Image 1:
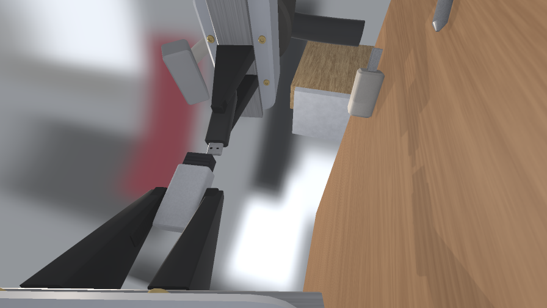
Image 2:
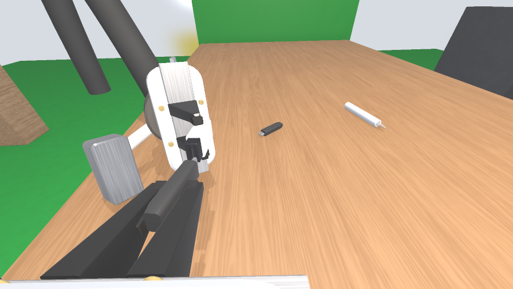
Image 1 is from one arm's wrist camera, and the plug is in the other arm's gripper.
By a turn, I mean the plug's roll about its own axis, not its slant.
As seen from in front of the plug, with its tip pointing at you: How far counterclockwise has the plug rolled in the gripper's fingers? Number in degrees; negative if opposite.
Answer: 0
